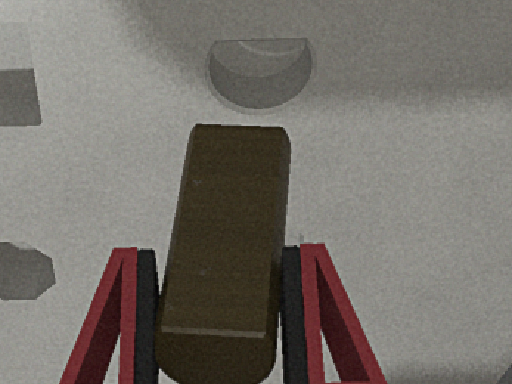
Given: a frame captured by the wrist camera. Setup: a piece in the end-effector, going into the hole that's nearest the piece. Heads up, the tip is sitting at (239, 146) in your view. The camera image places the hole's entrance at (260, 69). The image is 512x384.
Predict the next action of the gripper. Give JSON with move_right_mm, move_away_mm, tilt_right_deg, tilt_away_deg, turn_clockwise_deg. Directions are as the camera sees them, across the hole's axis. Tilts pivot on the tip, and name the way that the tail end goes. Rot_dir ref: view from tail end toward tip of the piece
{"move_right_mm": 3.3, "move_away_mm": -4.7, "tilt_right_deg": 6, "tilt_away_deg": 0, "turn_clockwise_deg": 0}
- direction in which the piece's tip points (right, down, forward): [0.12, -0.70, 0.70]
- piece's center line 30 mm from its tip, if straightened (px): (247, 319)
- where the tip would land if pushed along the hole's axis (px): (237, 101)
